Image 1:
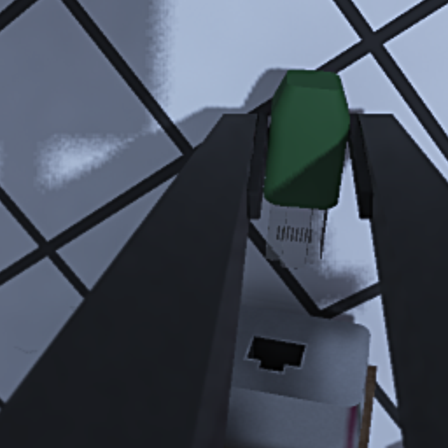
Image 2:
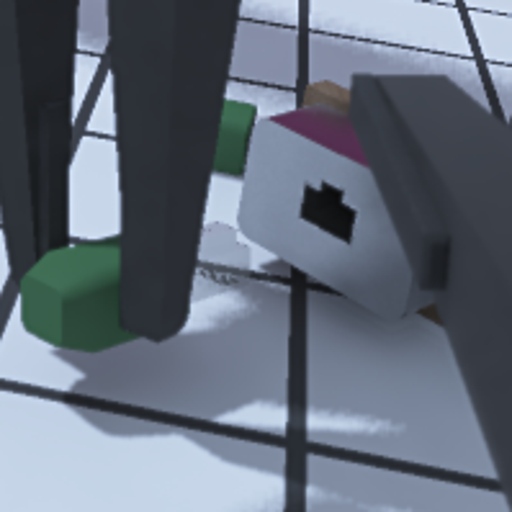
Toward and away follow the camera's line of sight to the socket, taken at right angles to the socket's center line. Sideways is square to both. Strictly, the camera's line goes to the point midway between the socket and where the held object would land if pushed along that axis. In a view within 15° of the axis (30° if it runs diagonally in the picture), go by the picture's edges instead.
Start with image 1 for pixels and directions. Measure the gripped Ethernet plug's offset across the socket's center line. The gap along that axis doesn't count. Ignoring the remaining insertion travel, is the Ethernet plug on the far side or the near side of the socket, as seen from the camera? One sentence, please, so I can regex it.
It is on the far side.
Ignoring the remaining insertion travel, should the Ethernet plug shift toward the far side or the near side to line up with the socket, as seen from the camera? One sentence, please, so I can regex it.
It should shift toward the near side.
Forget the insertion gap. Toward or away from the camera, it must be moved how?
Toward the camera
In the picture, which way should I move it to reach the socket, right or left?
left
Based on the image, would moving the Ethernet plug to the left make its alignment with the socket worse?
No
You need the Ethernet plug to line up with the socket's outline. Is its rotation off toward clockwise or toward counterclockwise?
It's off toward counterclockwise.
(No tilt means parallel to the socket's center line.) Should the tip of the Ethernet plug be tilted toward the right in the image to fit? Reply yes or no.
yes
